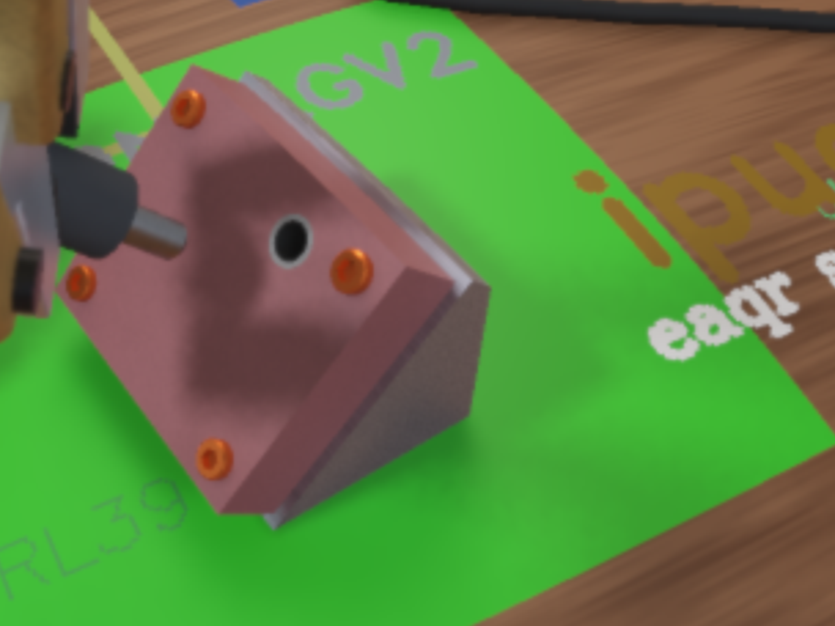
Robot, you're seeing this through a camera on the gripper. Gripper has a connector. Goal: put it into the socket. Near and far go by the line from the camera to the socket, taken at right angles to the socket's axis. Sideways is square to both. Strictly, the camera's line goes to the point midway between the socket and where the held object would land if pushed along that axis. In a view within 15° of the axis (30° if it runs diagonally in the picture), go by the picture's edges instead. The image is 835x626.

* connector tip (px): (178, 243)
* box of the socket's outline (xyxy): [274, 220, 308, 262]
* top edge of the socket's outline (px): (296, 220)
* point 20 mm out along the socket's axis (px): (186, 213)
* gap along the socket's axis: 12.0 mm
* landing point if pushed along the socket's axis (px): (238, 257)
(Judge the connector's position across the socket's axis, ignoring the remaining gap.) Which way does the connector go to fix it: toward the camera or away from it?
Toward the camera, 8.5 mm.
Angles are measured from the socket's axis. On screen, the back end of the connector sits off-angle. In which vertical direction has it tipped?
Up
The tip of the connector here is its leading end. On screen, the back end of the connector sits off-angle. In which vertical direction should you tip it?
Down
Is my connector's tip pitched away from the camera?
No.
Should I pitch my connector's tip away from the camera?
Yes.
